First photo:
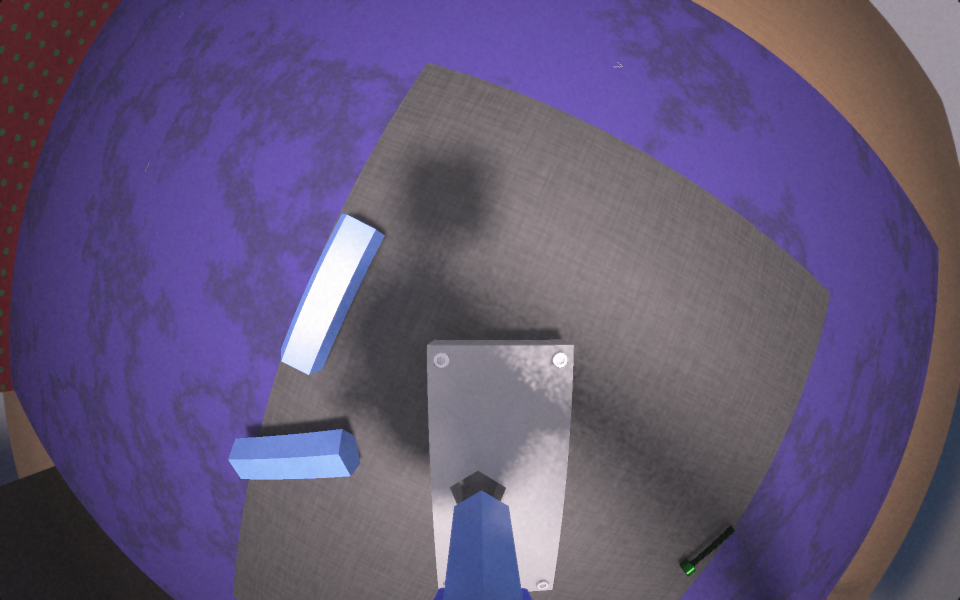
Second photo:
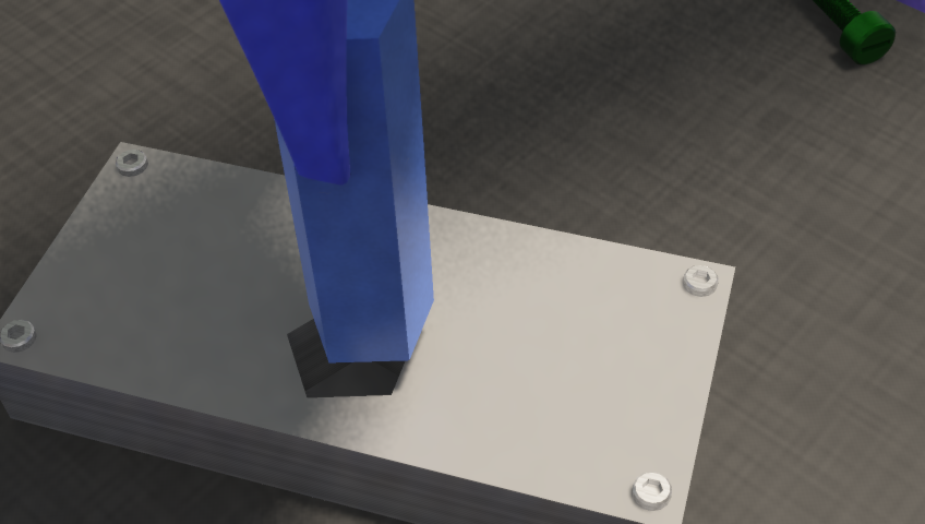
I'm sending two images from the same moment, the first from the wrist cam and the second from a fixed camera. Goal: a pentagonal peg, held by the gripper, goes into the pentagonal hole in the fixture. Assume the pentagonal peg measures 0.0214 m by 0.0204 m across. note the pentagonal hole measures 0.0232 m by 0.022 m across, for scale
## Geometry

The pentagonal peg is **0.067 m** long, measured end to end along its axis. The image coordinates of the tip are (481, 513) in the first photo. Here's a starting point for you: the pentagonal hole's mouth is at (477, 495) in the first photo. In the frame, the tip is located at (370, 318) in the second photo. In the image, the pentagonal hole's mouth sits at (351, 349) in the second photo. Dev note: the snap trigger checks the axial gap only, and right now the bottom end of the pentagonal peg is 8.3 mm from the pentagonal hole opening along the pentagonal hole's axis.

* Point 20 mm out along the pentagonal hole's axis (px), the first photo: (476, 522)
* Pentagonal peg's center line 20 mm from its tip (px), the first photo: (481, 543)
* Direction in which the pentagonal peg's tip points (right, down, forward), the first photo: [0.00, 0.01, 1.00]
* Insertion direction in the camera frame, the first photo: [0.01, 0.01, 1.00]
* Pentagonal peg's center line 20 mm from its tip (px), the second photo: (360, 238)
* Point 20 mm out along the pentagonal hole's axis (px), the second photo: (339, 276)
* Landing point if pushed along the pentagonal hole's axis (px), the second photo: (374, 347)
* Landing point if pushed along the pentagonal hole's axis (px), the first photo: (481, 502)

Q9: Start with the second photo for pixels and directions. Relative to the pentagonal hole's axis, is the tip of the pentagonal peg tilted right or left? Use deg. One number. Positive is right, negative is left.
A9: 0

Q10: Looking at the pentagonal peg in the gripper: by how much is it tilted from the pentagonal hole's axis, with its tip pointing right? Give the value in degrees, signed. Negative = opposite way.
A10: 0

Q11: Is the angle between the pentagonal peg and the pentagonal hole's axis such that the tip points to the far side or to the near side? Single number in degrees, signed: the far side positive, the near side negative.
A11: -1

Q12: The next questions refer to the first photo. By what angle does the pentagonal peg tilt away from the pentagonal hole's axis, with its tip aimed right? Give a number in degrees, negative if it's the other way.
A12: -1

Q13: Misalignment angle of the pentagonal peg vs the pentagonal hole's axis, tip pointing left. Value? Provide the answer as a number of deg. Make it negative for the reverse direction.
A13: 1
